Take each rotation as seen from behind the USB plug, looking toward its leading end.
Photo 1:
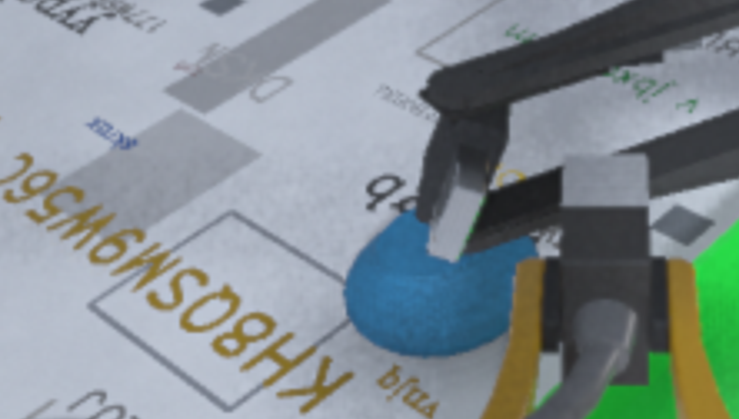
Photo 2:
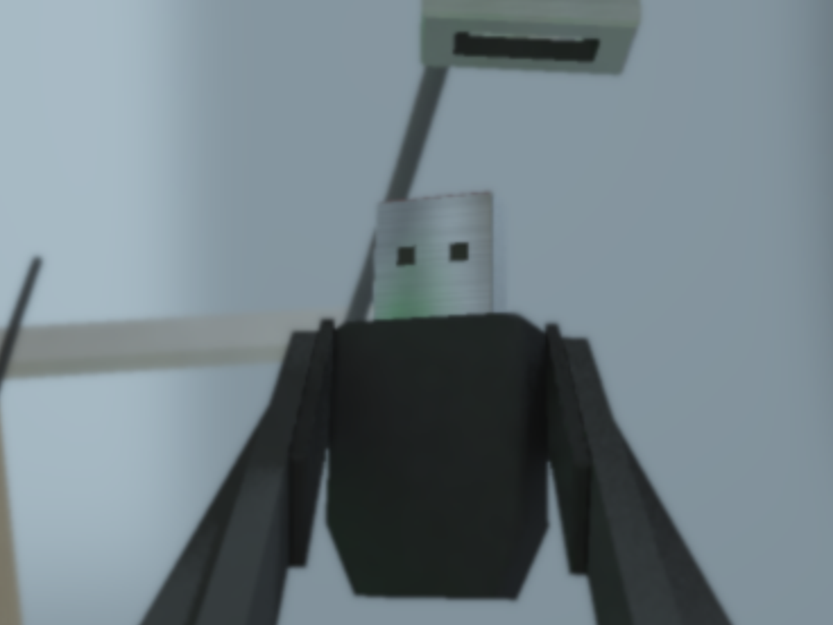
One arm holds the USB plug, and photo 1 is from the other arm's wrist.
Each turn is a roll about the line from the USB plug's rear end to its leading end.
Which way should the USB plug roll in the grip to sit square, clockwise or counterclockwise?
Clockwise

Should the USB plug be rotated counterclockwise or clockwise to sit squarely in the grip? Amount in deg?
Clockwise, 21°
